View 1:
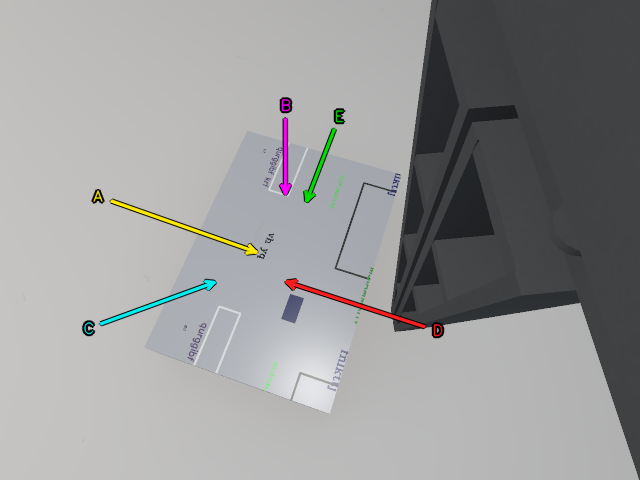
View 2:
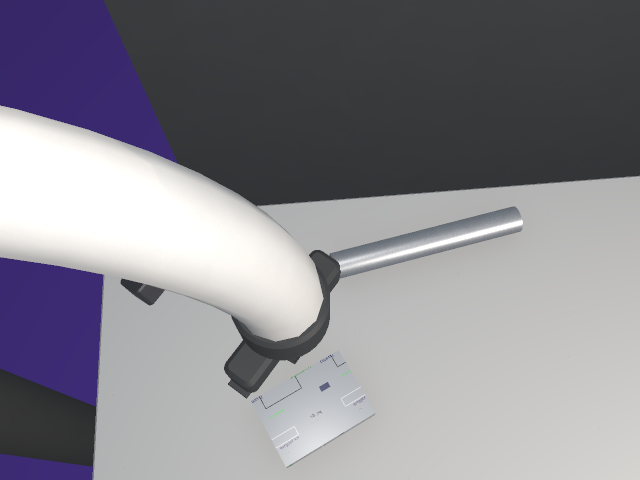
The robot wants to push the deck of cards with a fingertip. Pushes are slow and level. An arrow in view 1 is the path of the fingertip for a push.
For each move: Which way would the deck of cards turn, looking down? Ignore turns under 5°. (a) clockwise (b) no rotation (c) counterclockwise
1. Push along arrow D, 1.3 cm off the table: a
